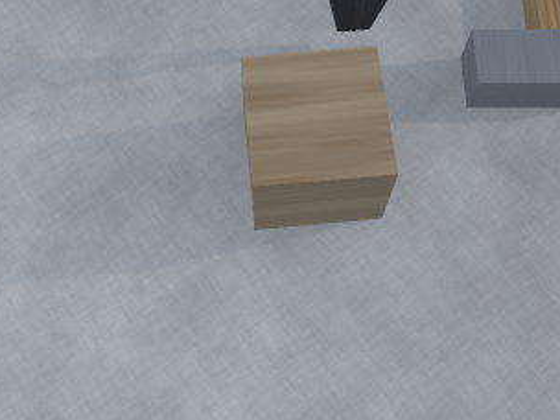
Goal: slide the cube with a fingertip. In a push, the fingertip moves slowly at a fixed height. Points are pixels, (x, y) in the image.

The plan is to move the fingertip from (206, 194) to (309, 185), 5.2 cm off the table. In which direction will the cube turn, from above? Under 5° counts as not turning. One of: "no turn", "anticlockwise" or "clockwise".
anticlockwise
